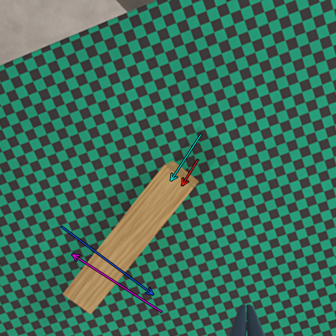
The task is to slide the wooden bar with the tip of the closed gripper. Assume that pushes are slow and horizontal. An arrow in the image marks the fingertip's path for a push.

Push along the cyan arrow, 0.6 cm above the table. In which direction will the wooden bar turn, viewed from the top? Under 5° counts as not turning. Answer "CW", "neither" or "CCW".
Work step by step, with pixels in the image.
The push goes from (201, 134) to (171, 180).
In the image, it goes mostly down.
The center of mass is at (132, 236). Projected to the push's height, it's at (136, 232).
The push's line passes through the center of mass.
Pushing down, through the center of mass, slides it with almost no turn.
Answer: neither
